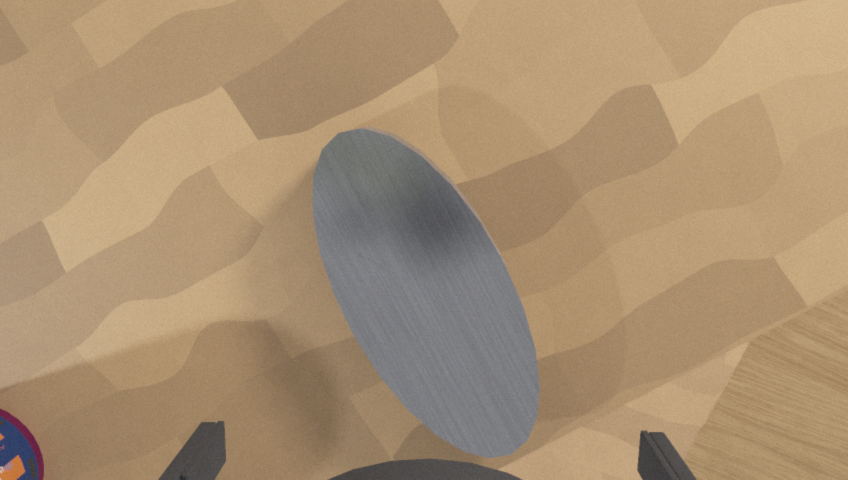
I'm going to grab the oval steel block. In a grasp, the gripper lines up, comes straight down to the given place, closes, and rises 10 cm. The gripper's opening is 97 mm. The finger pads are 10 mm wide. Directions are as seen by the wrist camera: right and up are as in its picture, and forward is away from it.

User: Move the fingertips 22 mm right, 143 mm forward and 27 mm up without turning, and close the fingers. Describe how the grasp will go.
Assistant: A finger hits the oval steel block on the way in.

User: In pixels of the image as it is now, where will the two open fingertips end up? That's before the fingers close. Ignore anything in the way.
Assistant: (369, 285) and (585, 289)

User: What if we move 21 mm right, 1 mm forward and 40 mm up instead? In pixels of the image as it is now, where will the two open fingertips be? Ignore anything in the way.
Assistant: (313, 272) and (724, 280)

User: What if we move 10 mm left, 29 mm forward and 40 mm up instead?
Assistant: (219, 265) and (567, 272)

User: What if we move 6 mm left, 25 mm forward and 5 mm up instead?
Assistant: (229, 394) and (585, 402)

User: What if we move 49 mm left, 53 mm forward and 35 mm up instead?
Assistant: (120, 280) and (427, 286)
